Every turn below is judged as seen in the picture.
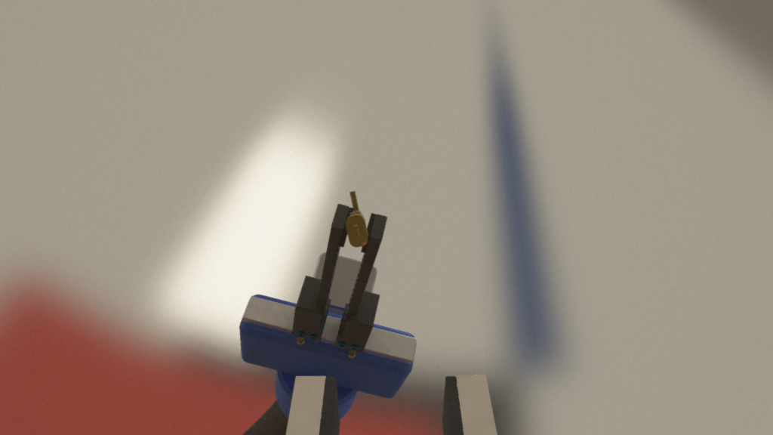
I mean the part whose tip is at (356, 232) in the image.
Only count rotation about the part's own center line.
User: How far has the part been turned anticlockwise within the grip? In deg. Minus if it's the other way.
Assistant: 27
